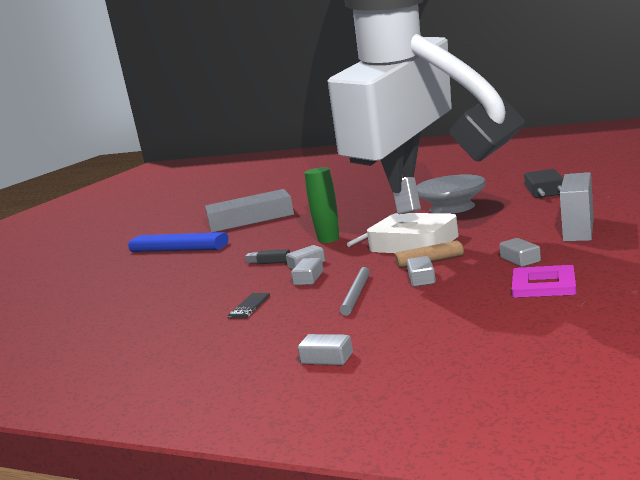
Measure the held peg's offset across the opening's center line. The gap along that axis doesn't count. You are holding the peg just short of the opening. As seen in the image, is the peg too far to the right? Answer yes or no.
Yes
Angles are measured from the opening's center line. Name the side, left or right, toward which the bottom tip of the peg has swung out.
right
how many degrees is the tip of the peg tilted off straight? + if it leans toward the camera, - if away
+20°
